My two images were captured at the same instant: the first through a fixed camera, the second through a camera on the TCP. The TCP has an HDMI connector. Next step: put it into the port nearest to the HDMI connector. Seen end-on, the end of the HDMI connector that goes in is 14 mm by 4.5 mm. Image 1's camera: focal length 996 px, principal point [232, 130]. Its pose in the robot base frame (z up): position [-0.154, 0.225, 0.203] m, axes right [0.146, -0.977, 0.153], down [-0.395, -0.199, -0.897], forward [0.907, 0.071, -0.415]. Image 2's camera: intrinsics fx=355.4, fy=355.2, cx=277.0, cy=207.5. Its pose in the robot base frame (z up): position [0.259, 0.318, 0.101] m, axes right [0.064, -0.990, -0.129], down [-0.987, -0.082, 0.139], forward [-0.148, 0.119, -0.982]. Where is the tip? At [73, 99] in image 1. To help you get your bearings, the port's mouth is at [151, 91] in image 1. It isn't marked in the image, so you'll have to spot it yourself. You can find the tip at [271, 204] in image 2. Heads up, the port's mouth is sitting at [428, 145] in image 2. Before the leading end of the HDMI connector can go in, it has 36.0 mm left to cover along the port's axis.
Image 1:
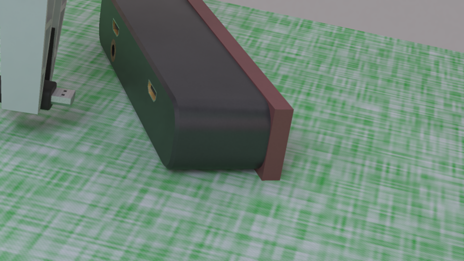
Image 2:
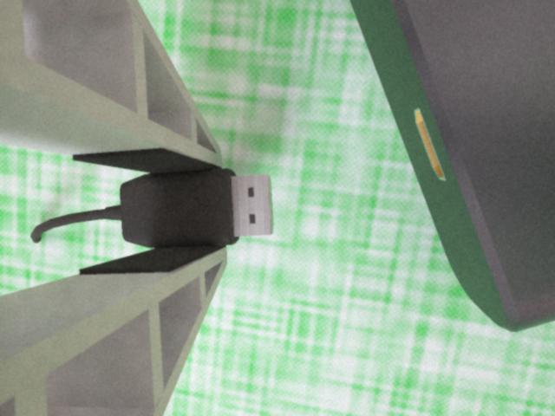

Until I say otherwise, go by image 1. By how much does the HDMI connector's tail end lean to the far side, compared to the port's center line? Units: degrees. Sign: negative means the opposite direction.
+17

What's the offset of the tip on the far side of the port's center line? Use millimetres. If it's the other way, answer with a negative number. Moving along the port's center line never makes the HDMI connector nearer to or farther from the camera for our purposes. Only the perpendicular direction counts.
+2.2

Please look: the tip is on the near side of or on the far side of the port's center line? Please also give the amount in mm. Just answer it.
2.2 mm to the far side

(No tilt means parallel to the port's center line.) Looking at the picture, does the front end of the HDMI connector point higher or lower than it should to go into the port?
lower

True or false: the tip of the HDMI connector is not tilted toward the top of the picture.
True

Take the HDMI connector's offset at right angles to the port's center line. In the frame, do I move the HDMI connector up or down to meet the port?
up

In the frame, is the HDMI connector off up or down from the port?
down

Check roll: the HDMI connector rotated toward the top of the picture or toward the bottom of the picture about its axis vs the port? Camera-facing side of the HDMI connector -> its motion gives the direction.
up

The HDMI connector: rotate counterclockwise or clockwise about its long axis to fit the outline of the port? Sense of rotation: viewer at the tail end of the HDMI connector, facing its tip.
clockwise
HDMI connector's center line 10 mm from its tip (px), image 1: [50, 95]
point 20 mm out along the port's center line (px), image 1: [109, 90]
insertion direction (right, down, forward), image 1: [0.94, 0.00, 0.34]
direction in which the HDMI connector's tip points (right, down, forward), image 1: [0.99, 0.15, 0.05]
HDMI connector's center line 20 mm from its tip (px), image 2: [190, 208]
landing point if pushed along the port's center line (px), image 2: [421, 144]
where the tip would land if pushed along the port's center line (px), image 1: [150, 100]

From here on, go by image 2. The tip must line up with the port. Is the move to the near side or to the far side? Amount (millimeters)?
4.6 mm to the near side
